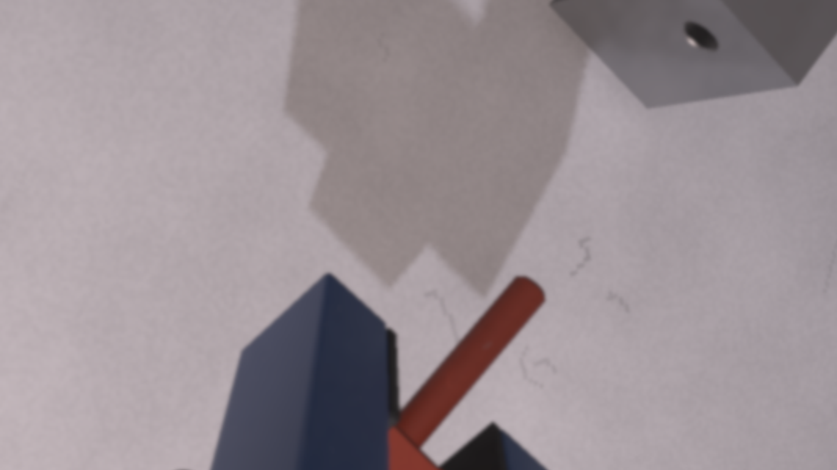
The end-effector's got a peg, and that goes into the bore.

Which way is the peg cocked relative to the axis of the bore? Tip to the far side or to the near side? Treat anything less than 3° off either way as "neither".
neither

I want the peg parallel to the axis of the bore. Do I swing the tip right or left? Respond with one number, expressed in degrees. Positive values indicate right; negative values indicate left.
-3
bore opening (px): (699, 37)
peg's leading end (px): (533, 285)
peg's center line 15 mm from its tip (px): (454, 377)
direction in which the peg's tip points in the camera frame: [0.65, -0.72, 0.23]
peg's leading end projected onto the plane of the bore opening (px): (717, 47)
